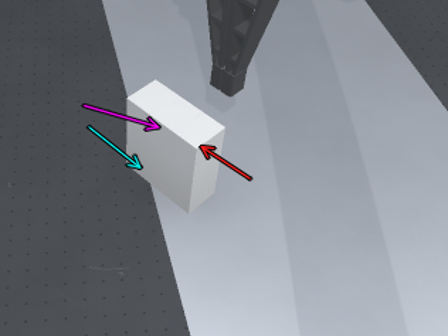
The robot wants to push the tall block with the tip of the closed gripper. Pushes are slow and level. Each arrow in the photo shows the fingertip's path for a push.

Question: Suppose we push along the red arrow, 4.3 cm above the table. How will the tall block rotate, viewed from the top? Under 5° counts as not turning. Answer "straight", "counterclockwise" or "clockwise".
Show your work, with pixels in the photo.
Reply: The push goes from (250, 178) to (201, 146).
In the photo, it goes mostly left.
The center of mass is at (172, 147). Projected to the push's height, it's at (173, 133).
The push's line passes through the center of mass.
Pushing left, through the center of mass, slides it with almost no turn.
Answer: straight
